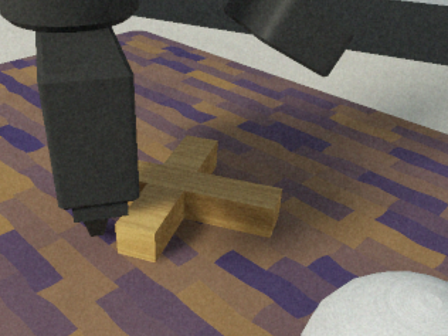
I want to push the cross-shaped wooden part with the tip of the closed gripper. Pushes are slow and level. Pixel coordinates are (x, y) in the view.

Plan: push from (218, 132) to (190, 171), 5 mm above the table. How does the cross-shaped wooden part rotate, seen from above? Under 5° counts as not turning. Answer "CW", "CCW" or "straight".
straight
